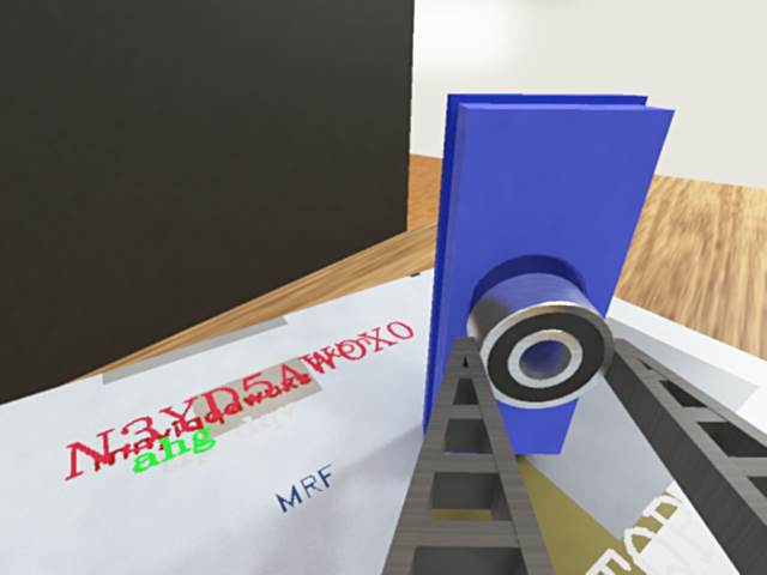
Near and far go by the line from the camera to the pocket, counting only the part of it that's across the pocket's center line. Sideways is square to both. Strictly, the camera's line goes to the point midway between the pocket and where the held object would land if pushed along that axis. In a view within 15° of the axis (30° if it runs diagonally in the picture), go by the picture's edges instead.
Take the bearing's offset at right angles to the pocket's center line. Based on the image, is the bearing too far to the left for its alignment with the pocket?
Yes
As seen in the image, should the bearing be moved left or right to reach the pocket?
Right
